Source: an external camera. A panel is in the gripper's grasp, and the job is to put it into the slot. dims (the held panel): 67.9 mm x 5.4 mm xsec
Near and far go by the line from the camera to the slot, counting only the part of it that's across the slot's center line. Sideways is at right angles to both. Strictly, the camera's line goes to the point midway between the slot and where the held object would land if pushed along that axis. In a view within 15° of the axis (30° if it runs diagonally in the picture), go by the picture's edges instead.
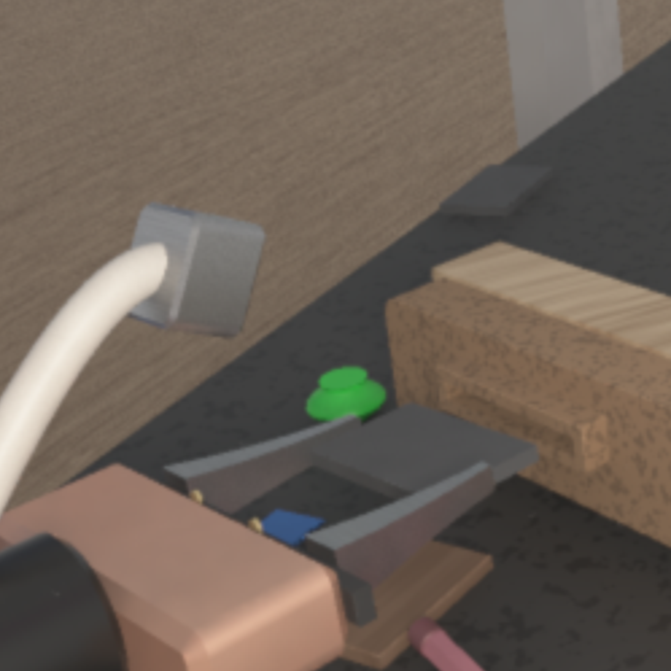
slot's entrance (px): (507, 417)
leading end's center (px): (472, 429)
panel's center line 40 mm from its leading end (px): (372, 480)
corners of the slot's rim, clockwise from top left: (444, 381), (573, 438), (574, 457), (446, 399)
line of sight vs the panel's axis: 59 degrees
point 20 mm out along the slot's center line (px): (461, 441)
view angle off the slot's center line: 58 degrees
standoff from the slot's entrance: 22.5 mm
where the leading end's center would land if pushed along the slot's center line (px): (524, 403)
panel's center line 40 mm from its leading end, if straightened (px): (372, 480)

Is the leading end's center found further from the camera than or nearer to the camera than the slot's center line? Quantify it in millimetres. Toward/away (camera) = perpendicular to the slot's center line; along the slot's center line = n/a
nearer, 13.5 mm

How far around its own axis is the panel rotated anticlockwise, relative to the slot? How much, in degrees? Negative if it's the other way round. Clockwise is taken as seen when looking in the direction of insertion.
5

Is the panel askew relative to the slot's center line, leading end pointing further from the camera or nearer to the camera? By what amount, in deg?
0 degrees
